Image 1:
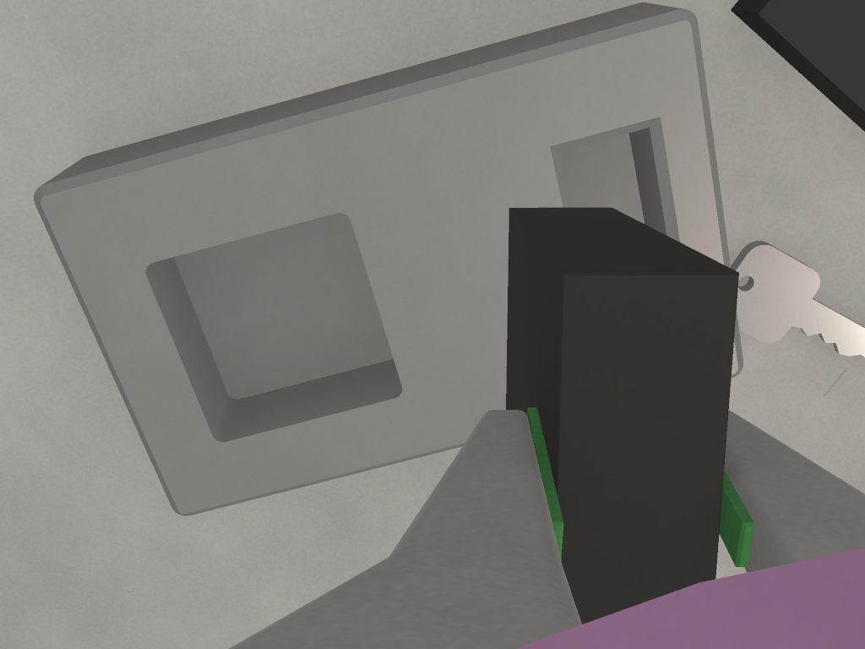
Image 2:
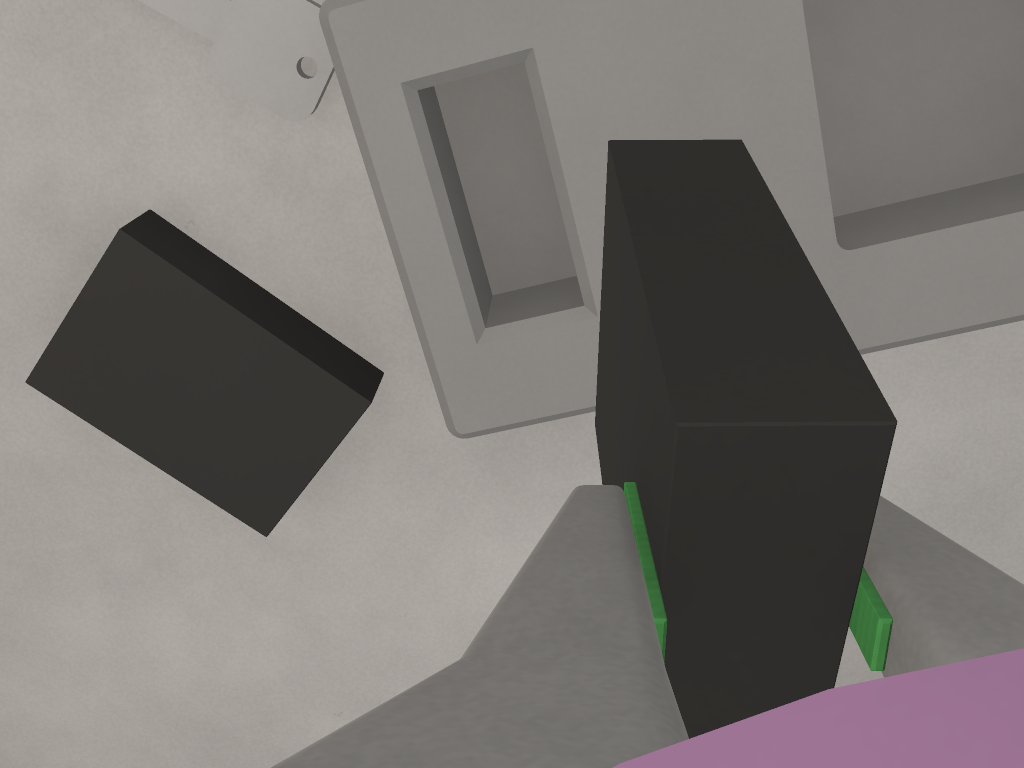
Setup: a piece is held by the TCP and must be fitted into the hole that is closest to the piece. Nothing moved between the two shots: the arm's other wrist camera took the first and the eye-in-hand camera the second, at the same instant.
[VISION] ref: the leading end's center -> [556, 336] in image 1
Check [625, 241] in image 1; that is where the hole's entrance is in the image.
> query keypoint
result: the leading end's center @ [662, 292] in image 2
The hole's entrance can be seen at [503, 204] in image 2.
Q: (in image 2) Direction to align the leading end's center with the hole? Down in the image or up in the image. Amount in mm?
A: down, 0.4 mm
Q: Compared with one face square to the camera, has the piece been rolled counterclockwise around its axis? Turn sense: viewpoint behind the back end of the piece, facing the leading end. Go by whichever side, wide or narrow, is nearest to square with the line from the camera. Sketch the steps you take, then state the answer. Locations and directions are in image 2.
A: Across its leading end, its midline runs from [600, 293] to [723, 292]
Square to the camera, that would run from [602, 309] to [722, 276]
So it's rolled about 17° clockwise
Answer: no
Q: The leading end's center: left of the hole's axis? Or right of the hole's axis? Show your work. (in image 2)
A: Leading end at [662, 292], hole at [503, 204]
Gap along the axis ≈ 47.4 mm
Pushed straight in, it lands at [639, 204]
Its miss has a component of 136.4 px right
Scale that way ≈ 5.93 px/mm
Offset = 136.4 / 5.93 = 23.0 mm
Answer: right
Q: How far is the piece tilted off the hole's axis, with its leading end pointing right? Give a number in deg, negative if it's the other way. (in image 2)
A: -3
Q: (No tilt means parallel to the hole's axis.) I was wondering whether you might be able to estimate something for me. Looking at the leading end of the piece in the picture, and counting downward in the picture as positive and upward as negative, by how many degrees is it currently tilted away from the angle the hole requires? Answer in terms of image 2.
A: -9°
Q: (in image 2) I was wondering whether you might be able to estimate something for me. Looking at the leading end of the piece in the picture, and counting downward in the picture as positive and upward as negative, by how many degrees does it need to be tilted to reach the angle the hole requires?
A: +9°
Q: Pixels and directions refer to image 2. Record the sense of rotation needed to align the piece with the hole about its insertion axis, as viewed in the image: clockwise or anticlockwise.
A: anticlockwise
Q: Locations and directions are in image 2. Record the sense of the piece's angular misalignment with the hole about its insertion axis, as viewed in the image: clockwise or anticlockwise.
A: clockwise
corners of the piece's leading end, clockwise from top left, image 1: [509, 207], [611, 207], [601, 457], [505, 457]
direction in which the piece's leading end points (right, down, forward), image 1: [0.00, -0.23, 0.97]
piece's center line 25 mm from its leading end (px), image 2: [691, 402]
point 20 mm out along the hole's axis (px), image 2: [495, 236]
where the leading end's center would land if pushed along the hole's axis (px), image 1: [514, 245]
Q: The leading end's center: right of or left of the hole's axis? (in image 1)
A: left
